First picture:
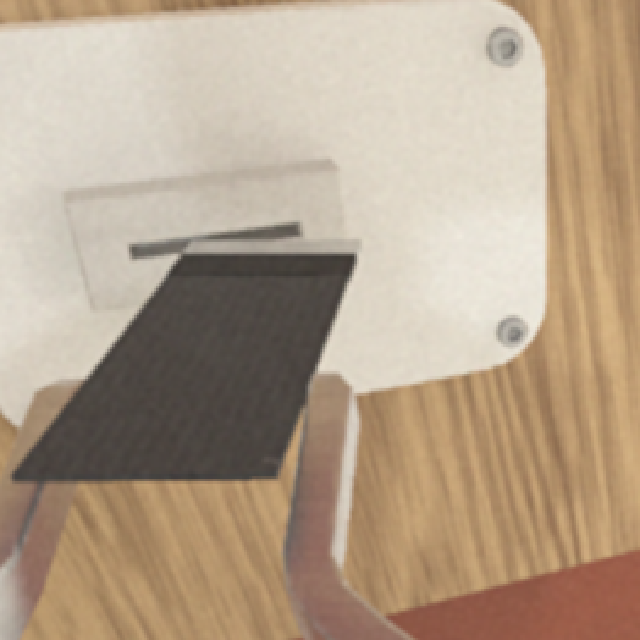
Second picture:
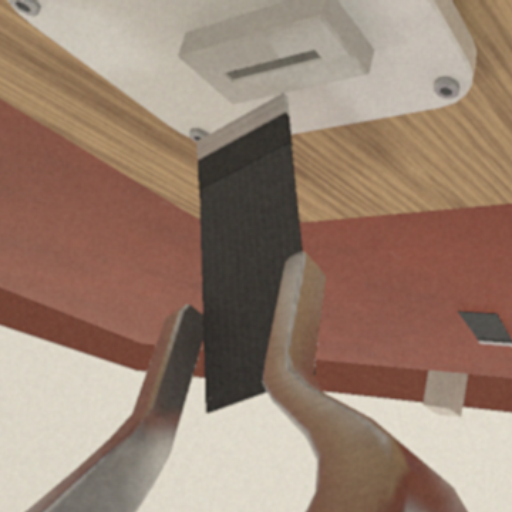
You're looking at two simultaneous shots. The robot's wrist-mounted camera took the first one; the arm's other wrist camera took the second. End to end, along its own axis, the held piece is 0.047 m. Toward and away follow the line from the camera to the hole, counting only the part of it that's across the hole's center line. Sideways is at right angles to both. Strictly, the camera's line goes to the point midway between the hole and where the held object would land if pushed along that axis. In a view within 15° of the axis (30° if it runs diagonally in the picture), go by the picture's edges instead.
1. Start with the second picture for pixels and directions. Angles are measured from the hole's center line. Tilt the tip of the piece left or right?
Right
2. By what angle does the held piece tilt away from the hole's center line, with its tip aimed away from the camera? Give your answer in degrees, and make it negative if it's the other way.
16
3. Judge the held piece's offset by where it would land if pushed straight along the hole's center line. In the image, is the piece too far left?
Yes
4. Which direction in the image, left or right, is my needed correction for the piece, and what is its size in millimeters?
Right, 2 mm
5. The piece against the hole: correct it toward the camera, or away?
toward the camera
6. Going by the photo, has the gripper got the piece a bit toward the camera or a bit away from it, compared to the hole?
A bit away from the camera, 5 mm.
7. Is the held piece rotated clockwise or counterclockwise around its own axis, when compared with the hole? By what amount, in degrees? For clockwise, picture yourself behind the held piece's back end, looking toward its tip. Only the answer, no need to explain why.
Clockwise, 1°
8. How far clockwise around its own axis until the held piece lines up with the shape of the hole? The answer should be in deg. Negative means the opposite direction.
-1
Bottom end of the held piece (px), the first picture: [277, 244]
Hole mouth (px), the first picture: [217, 241]
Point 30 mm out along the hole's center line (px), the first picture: [263, 351]
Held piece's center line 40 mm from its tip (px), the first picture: [174, 424]
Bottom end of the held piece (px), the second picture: [241, 119]
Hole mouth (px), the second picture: [271, 66]
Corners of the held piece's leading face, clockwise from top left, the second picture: [196, 141], [283, 92], [287, 96], [201, 144]
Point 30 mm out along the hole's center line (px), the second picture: [224, 238]
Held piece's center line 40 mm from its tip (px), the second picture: [255, 343]
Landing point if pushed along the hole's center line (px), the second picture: [252, 79]
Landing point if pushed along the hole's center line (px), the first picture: [265, 222]
